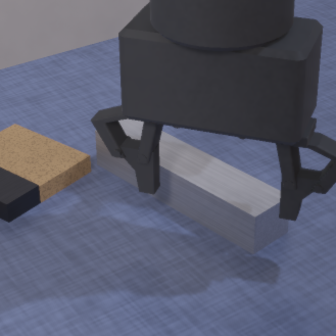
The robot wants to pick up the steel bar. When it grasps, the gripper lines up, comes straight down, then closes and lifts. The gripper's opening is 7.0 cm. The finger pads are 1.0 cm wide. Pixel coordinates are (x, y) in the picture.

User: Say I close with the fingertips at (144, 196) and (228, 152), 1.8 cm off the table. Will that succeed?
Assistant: Yes
